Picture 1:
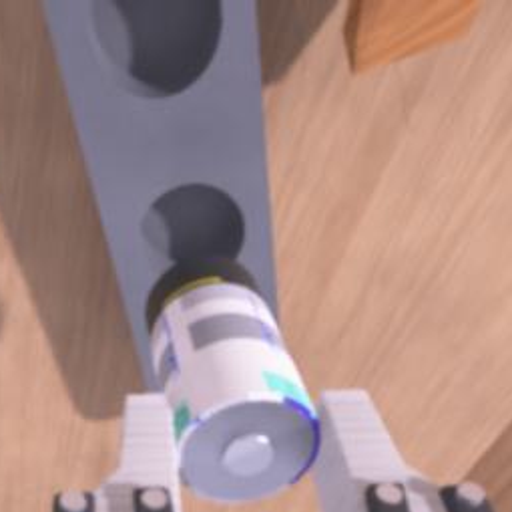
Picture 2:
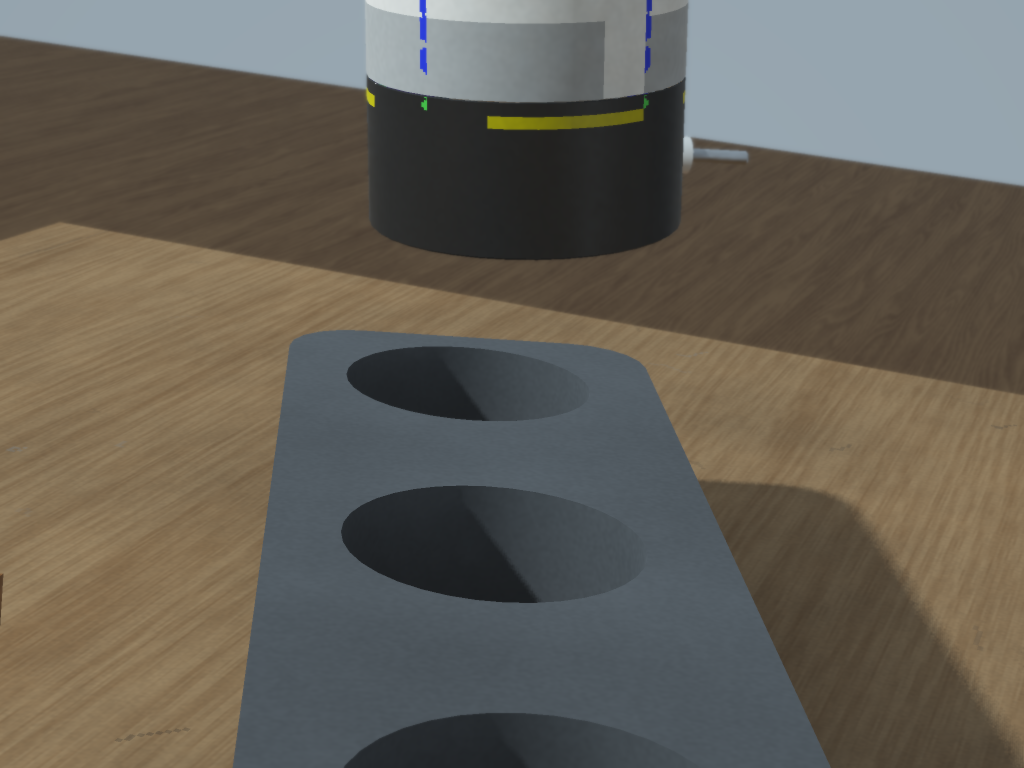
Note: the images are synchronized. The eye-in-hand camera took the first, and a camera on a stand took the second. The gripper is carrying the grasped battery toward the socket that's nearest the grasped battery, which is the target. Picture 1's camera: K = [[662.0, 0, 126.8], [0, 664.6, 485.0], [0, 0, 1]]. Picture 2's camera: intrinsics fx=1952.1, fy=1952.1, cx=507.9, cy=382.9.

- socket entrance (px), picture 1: [191, 236]
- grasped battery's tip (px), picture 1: [201, 308]
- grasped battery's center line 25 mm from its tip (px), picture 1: [217, 359]
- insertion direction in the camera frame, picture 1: [-0.01, -0.74, 0.67]
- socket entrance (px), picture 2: [494, 540]
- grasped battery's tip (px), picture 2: [524, 220]
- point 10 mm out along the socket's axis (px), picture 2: [502, 454]
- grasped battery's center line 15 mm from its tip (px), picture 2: [525, 80]
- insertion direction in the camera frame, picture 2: [-0.09, 0.95, 0.29]
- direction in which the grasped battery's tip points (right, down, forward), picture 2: [0.00, 0.94, 0.33]
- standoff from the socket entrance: 35.3 mm
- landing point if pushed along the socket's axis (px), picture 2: [496, 529]
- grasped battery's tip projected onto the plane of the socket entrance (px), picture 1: [192, 246]

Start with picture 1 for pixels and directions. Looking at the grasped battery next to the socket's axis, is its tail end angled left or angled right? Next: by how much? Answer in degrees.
5° right

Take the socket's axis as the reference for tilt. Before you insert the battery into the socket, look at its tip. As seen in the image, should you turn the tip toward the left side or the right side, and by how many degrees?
The right side, 5 degrees

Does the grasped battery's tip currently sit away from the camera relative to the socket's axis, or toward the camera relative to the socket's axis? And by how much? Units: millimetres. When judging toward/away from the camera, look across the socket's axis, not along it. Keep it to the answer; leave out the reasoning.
3.2 mm away

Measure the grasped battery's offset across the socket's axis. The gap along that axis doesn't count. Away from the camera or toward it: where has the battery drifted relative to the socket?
Away from it

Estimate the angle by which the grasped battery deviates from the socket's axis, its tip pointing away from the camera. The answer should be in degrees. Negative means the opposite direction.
2

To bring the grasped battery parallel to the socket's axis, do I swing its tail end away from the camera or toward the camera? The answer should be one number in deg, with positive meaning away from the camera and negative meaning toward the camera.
2

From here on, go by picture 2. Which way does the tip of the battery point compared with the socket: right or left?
Right

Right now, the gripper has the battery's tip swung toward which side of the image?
Right

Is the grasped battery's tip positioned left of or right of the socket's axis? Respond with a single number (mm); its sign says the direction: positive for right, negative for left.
0.1
